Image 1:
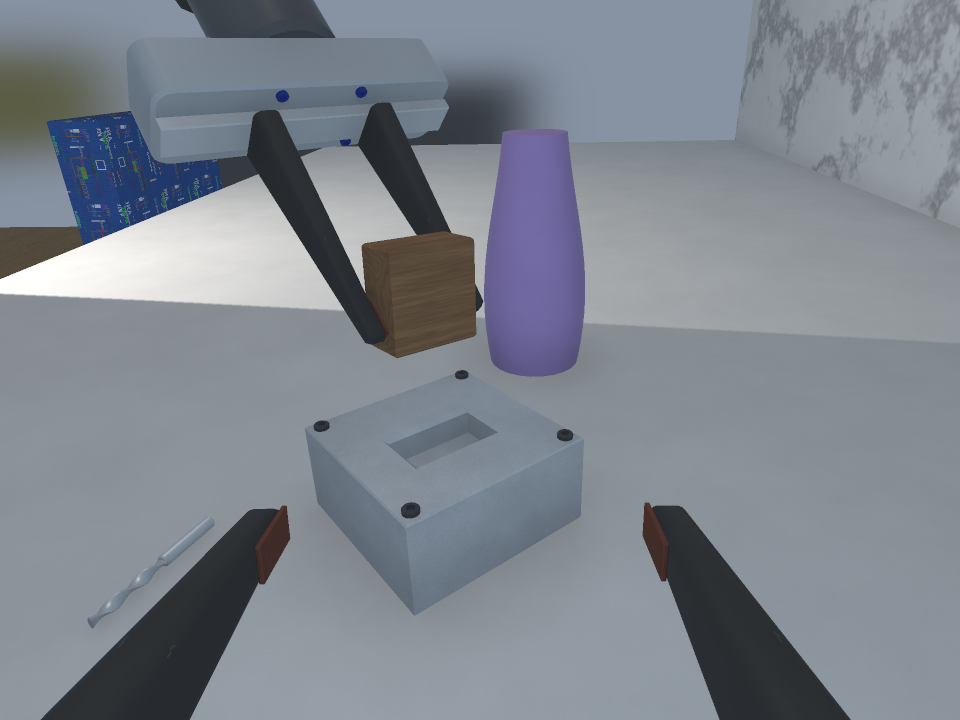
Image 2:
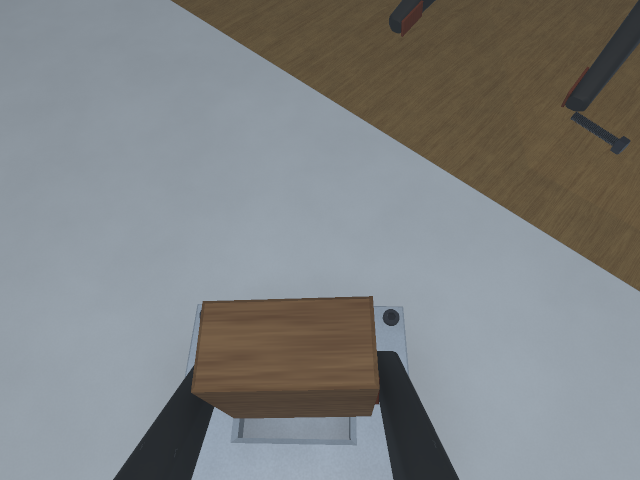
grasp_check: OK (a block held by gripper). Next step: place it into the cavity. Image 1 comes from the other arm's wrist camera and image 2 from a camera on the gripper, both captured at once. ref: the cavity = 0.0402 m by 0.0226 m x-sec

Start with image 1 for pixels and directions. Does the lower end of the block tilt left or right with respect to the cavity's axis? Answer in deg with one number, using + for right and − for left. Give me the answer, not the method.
-1
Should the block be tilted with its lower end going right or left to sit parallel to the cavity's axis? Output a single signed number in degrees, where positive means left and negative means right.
-1
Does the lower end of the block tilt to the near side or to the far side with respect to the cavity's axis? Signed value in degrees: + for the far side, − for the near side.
-4
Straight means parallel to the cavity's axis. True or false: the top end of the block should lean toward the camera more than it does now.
True
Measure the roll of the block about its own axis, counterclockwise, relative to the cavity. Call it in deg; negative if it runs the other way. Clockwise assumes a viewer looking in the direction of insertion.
1
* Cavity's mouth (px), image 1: (444, 434)
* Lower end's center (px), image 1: (424, 341)
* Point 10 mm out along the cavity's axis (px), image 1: (442, 413)
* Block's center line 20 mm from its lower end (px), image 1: (421, 291)
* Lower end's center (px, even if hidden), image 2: (303, 381)
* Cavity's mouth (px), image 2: (295, 404)
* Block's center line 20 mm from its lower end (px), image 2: (295, 364)
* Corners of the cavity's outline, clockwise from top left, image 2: (243, 372), (349, 374), (351, 438), (236, 436)
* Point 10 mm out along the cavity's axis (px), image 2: (293, 398)
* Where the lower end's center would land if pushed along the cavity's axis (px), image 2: (307, 412)
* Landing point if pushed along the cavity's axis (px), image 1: (431, 435)
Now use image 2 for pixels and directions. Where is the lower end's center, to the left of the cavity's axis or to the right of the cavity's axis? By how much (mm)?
4.6 mm right
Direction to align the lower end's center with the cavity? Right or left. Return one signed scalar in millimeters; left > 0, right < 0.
4.6
